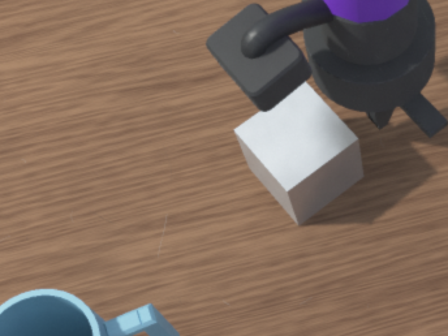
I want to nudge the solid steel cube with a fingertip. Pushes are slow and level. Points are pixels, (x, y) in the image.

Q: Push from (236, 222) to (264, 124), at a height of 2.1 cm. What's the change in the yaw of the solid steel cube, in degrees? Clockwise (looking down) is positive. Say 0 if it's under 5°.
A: 39
